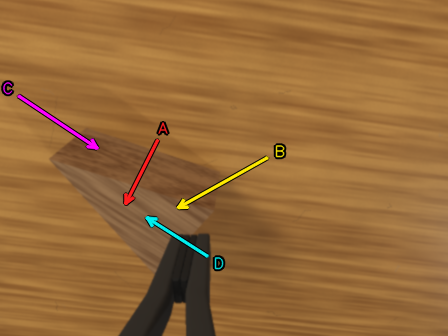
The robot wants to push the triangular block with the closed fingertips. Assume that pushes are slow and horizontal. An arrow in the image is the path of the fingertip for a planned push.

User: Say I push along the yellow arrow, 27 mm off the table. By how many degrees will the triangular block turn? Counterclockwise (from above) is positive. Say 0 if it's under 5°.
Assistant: -28
